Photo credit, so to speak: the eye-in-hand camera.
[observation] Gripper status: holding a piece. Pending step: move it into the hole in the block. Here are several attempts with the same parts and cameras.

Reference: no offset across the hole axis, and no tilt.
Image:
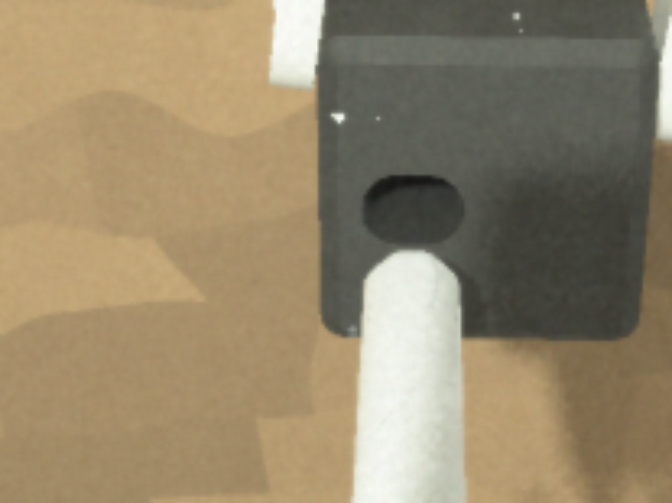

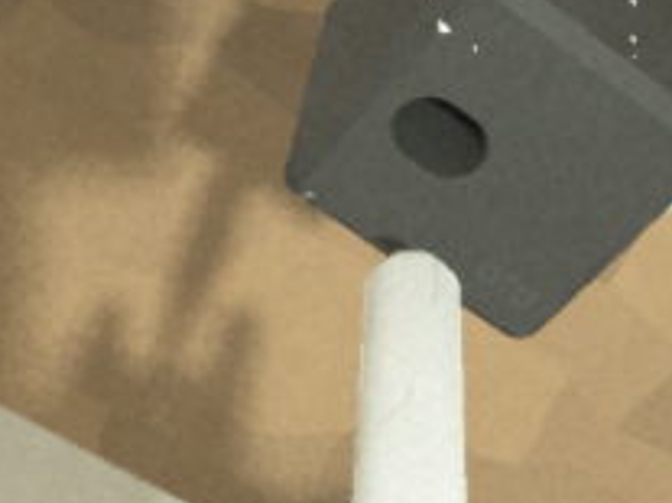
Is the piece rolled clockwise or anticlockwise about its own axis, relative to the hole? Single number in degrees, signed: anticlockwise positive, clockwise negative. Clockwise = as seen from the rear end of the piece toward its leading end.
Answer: 37
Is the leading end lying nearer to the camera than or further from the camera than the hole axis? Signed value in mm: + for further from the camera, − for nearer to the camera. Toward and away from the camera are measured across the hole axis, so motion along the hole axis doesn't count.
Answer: 4
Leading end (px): (412, 269)

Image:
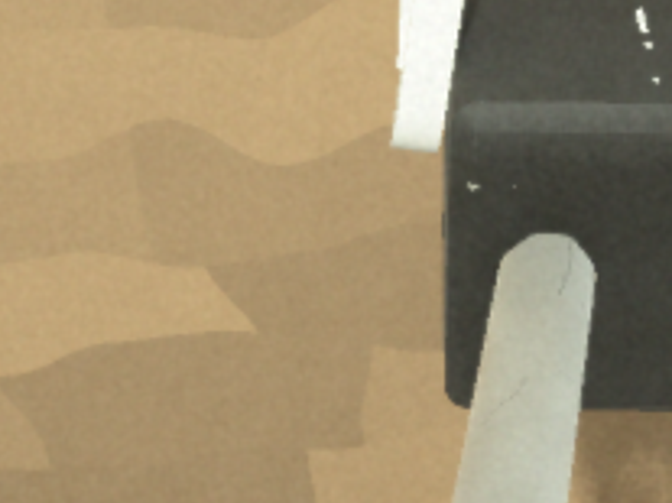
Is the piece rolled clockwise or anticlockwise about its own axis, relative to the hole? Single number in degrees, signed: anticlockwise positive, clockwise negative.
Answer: 2
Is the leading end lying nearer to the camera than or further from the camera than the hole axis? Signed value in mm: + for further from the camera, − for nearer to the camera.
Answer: -4
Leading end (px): (550, 251)

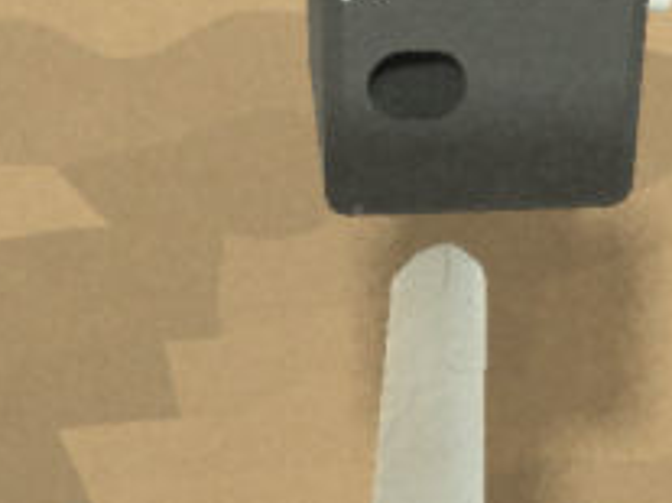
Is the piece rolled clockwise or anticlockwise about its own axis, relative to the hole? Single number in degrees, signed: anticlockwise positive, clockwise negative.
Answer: 24
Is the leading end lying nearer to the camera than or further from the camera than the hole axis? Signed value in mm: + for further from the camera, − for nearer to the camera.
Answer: 7
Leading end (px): (439, 264)

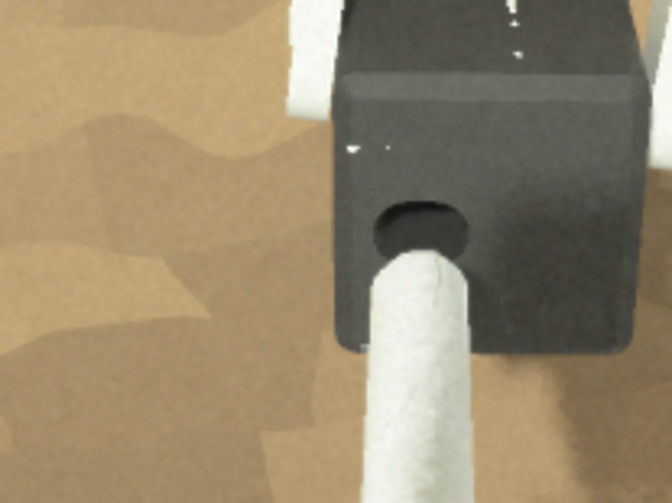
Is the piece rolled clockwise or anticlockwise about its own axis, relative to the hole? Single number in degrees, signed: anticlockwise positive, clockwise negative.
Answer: 8
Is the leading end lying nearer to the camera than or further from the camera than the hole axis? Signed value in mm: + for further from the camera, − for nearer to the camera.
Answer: -9
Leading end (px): (419, 269)

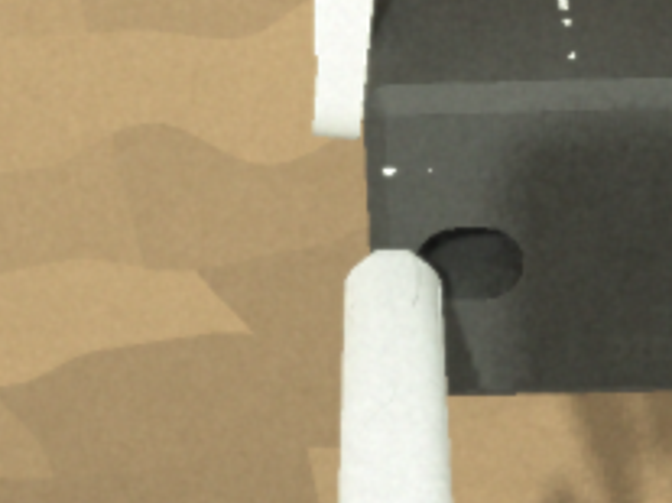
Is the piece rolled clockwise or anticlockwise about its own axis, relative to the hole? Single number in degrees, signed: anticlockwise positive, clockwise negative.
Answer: -2
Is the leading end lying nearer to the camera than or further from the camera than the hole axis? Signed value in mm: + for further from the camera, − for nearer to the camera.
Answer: 0
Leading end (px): (392, 267)

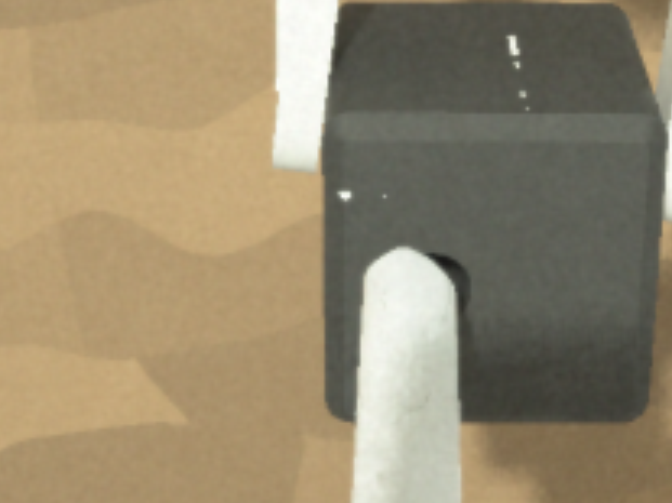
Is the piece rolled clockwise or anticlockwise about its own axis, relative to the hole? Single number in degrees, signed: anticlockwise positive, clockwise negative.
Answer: -31
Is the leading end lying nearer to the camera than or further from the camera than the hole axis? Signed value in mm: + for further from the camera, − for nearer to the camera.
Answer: -5
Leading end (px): (410, 269)

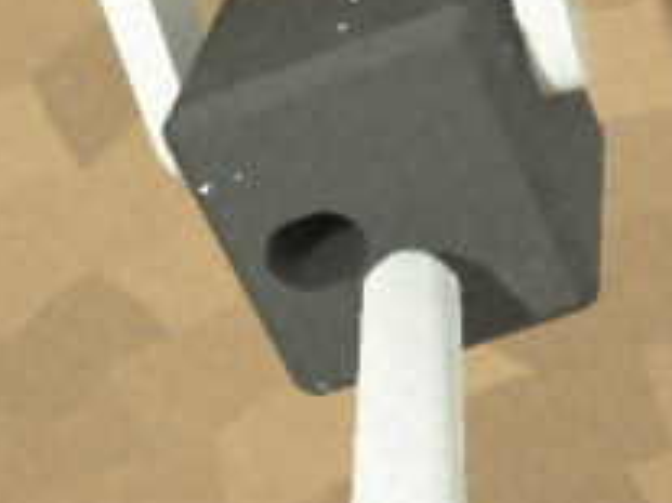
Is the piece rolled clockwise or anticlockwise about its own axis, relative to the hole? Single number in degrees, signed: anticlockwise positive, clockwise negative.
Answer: -25
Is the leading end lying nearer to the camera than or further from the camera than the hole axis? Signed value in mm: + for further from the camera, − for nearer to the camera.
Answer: -3
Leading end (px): (412, 269)
